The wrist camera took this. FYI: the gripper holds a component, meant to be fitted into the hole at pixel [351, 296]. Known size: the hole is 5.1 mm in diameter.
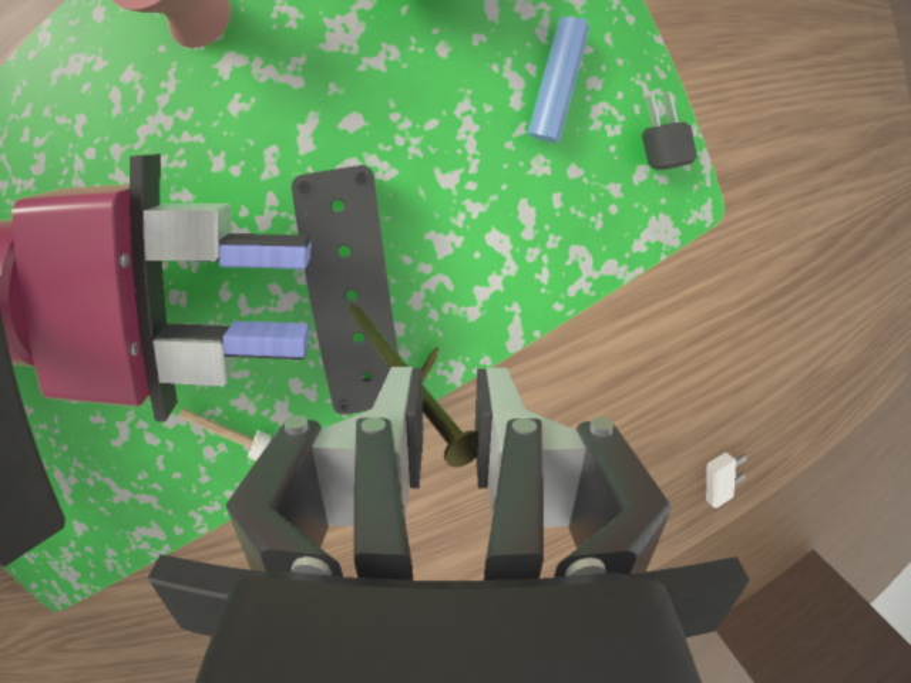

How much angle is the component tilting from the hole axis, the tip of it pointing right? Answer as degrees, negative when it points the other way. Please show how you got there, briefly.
Tip at (349, 303)
50 mm back along its center line: (408, 379)
If it were straight, that would be at (348, 356)
The difference has a component of 58.6 px right
At about 3.82 px/mm, that's 58.6 / 3.82 = 15.3 mm
Its tail end leans asin(15.3 / 50) = 18° that way, so its tip points left
=> -18
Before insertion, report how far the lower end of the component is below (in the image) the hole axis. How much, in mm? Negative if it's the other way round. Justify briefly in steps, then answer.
Tip at (349, 303), hole at (351, 296)
Gap along the axis ≈ 42.4 mm
Pushed straight in, it lands at (350, 278)
Its miss has a component of 17.9 px toward the top of the picture
Scale that way ≈ 2.2 px/mm
Offset = 17.9 / 2.2 = 8.1 mm
=> -8.1
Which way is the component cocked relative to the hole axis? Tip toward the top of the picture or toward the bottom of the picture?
Up
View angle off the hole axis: 14 degrees
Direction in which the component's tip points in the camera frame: [-0.49, -0.47, 0.73]
